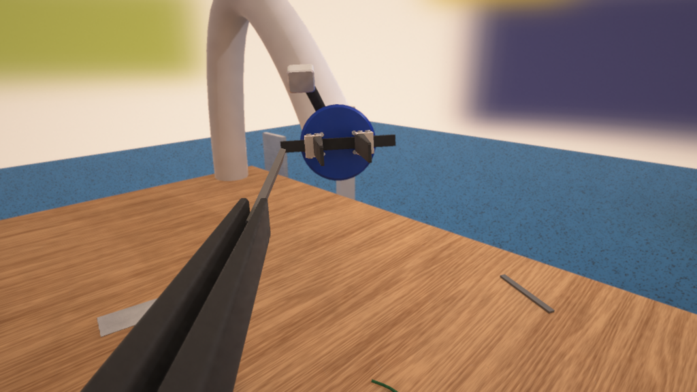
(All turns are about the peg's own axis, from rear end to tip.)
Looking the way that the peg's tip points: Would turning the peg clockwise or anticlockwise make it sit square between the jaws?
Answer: Anticlockwise
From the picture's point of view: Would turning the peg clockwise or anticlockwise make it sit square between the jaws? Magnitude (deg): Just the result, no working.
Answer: 17° anticlockwise
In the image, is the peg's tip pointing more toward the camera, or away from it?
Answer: Away
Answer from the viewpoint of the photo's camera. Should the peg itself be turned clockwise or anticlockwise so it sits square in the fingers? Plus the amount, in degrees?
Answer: 17° anticlockwise
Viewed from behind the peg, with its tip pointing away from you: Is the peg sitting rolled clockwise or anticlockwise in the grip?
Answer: Clockwise
